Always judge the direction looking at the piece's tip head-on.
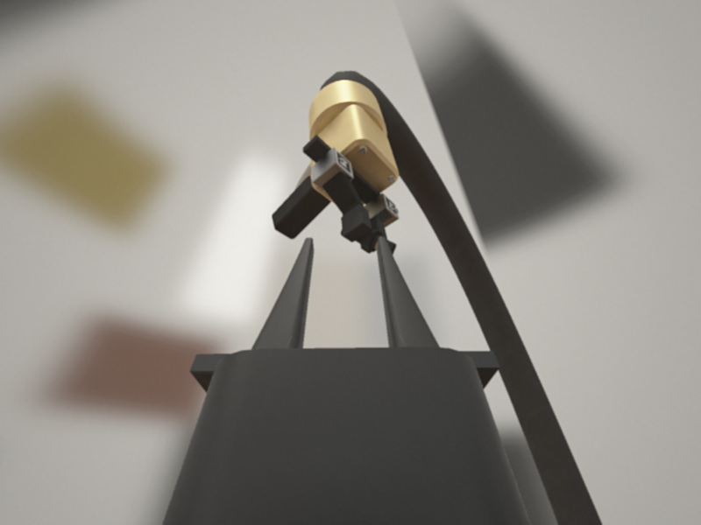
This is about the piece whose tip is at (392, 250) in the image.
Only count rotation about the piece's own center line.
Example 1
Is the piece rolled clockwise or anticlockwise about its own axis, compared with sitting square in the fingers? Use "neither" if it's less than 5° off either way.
Anticlockwise
